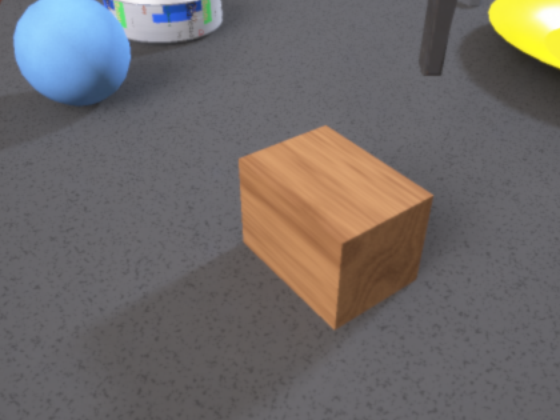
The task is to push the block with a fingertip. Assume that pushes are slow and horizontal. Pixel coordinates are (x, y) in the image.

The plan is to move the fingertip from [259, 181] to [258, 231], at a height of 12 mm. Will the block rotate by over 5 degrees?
Yes
